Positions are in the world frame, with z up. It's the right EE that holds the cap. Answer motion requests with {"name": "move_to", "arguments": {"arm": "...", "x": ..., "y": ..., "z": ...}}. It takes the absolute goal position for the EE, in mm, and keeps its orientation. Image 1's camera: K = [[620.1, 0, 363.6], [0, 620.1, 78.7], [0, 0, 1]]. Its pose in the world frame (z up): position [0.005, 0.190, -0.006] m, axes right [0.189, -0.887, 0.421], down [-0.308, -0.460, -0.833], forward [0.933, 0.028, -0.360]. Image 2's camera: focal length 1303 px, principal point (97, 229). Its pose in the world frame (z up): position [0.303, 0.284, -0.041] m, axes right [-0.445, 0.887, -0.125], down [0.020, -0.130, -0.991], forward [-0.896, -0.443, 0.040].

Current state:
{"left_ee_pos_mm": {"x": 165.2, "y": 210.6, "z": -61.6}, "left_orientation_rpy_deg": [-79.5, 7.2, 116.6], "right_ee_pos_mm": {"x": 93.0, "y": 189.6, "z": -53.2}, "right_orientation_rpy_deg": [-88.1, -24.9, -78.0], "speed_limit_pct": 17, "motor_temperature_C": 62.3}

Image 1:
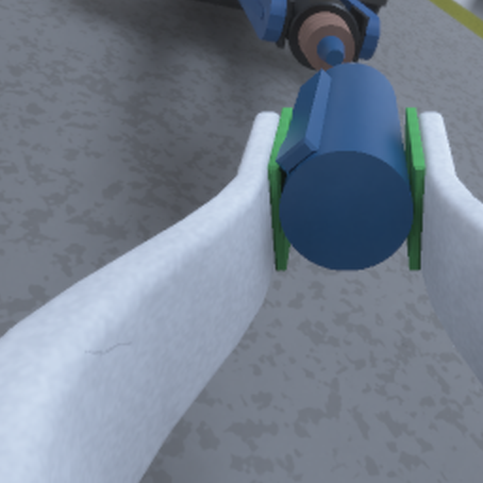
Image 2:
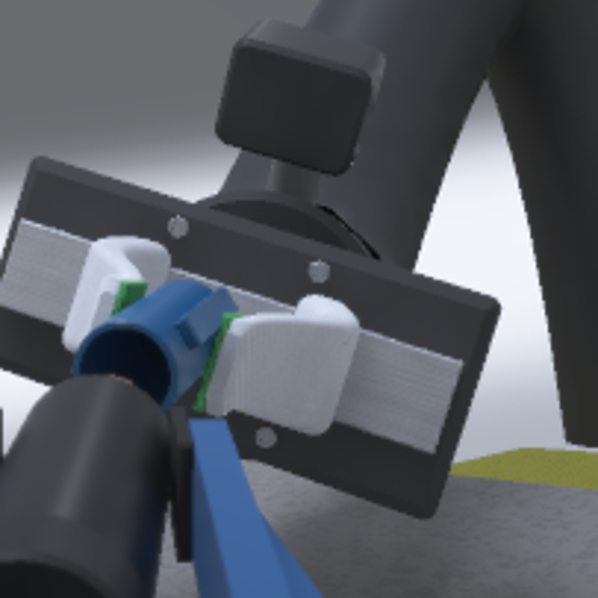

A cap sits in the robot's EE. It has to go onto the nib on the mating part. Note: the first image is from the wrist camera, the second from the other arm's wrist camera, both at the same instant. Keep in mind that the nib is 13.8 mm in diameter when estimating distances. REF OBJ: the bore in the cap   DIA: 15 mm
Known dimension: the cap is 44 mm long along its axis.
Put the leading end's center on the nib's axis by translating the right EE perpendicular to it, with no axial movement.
{"name": "move_to", "arguments": {"arm": "right", "x": 93.1, "y": 190.5, "z": -50.9}}
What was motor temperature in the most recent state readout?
62.3 C
